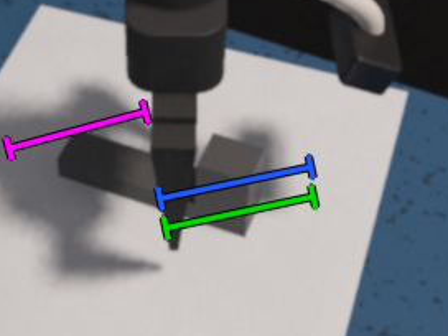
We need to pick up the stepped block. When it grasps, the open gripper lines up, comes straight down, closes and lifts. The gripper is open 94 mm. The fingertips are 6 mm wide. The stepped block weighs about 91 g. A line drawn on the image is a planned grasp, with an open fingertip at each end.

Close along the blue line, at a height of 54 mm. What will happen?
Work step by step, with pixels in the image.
Open fingertips: (160, 198) and (310, 167)
Way in: clear.
The fingers overlap it by 2 mm from their tips.
They only catch its edge, so the first finger pushes it aside.
Answer: A finger catches its edge, and pushes it aside.
